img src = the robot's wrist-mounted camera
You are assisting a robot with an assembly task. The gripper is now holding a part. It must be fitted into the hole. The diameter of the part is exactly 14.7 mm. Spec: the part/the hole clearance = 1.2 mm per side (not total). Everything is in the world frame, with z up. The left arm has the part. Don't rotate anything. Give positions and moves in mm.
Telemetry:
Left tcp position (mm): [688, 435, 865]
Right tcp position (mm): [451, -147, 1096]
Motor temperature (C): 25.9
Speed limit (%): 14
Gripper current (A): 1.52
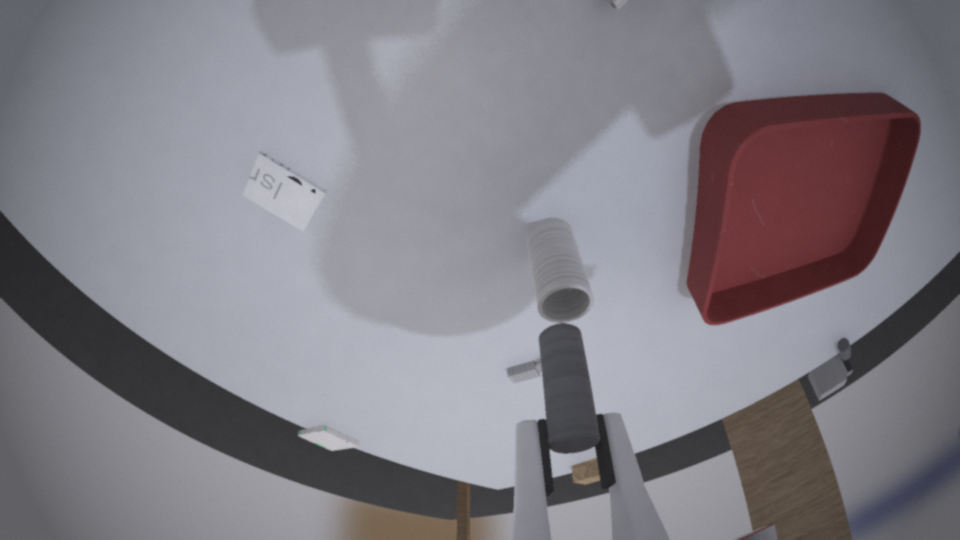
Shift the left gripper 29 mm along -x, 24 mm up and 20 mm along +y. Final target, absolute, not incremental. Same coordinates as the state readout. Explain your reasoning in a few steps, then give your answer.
Now at [688, 435, 865]
Move by [-29, 20, 24]
x: 688 - 29 = 659
y: 435 + 20 = 455
z: 865 + 24 = 889
=> [659, 455, 889]
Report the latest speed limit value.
14%
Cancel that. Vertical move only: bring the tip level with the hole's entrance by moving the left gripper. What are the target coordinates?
[688, 435, 856]
